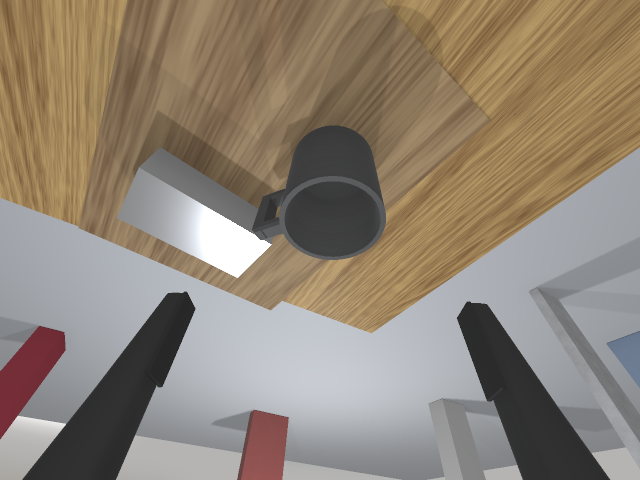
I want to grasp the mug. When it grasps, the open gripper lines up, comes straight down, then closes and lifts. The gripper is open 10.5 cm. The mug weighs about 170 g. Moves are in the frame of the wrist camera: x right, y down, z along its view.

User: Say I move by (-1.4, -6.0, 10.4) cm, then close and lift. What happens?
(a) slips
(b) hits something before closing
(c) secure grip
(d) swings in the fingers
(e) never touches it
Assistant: b

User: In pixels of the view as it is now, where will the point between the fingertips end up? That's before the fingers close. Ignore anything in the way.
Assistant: (304, 194)

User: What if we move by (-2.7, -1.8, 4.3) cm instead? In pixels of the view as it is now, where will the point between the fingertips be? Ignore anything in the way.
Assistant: (274, 253)

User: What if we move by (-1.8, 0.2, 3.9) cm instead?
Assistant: (289, 290)

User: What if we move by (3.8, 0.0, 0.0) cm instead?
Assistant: (422, 304)

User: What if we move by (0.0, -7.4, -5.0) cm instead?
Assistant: (329, 11)
